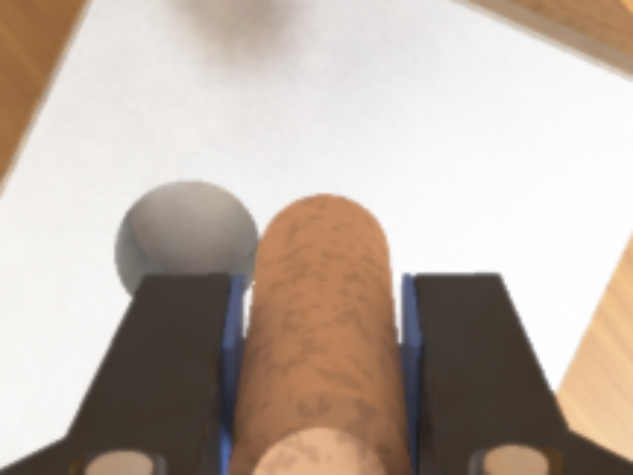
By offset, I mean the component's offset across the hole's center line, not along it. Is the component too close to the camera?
Yes.
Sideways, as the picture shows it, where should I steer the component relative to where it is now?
Further left
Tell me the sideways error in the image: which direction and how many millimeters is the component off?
Right, 16.7 mm
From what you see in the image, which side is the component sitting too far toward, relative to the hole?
The right
